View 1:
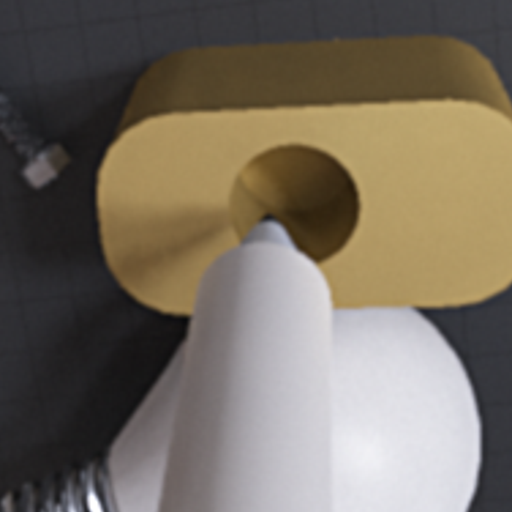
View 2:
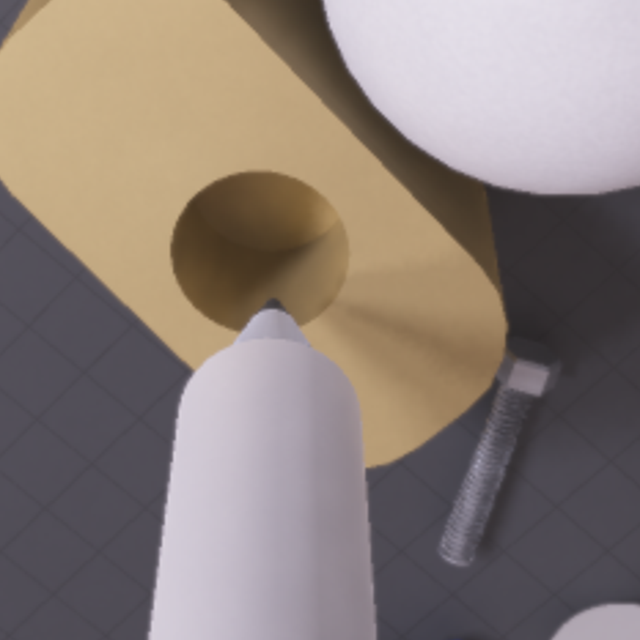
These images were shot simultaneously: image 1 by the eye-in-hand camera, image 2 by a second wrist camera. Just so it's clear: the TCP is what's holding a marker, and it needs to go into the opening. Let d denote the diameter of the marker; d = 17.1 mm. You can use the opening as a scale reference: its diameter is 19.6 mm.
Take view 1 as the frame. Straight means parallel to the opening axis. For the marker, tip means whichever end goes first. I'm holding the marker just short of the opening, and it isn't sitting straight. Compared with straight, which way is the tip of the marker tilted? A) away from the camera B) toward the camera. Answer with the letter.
B

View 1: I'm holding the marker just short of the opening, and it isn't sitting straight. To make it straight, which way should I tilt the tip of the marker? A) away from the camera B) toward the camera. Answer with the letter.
A

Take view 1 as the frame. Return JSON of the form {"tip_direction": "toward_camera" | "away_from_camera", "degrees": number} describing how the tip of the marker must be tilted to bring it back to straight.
{"tip_direction": "away_from_camera", "degrees": 2}

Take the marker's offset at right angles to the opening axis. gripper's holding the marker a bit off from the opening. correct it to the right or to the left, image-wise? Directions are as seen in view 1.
to the right

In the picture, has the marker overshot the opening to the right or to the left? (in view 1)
It has overshot to the left.
